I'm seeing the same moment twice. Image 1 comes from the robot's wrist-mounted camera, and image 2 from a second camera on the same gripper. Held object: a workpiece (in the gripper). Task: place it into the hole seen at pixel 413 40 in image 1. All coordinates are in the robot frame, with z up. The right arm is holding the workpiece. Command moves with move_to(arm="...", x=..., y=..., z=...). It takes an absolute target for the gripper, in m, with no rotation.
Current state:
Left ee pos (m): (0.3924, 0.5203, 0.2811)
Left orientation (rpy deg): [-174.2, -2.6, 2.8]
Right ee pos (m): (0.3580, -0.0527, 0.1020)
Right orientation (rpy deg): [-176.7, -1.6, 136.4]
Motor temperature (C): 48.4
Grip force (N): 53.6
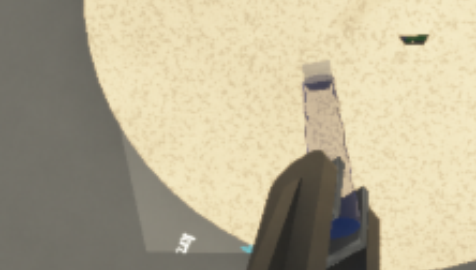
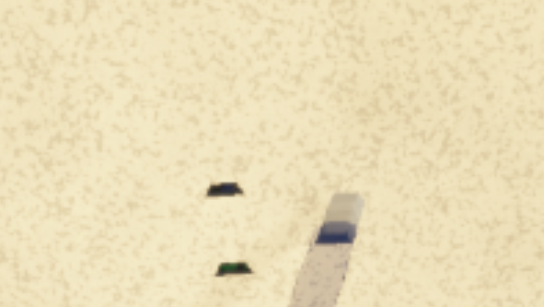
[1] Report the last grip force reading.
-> 53.6 N
